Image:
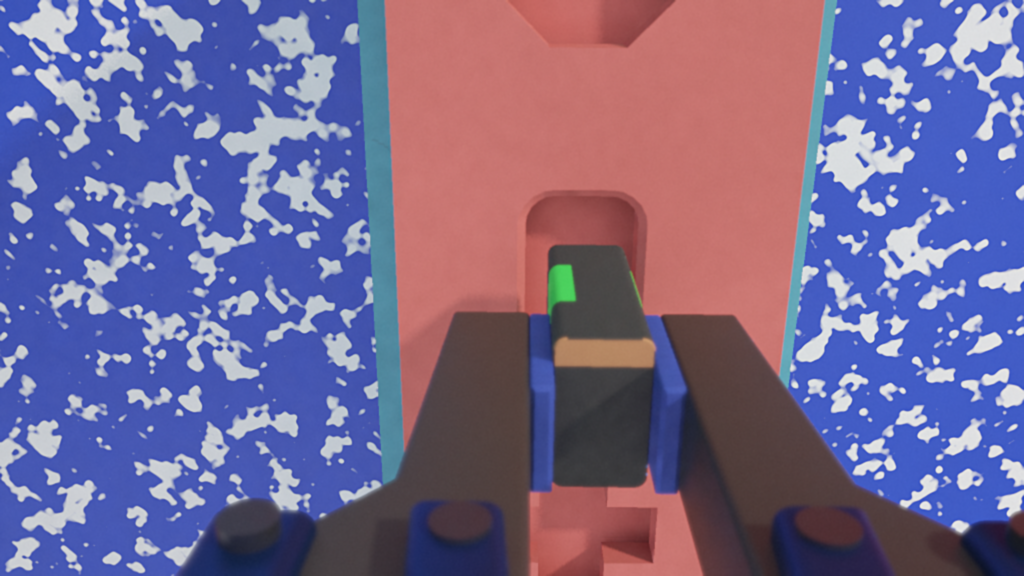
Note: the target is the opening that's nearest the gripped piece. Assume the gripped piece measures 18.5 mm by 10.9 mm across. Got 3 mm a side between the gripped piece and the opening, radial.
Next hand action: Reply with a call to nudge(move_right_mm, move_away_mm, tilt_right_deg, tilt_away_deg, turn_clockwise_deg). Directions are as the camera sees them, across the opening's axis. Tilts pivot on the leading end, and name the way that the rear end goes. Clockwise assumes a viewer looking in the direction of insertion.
nudge(0.3, -1.6, 1, 0, 0)
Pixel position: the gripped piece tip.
x=584, y=305
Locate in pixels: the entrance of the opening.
x=580, y=276
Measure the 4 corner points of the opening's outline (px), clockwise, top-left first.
x=525, y=197, x=641, y=198, x=632, y=350, x=524, y=350
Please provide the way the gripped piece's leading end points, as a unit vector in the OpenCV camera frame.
[0.02, -0.35, 0.94]
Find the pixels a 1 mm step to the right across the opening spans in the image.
6.6
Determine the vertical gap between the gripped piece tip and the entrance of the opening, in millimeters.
8 mm
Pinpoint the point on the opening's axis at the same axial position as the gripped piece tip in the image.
x=584, y=294
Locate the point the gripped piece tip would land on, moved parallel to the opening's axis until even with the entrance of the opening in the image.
x=580, y=286
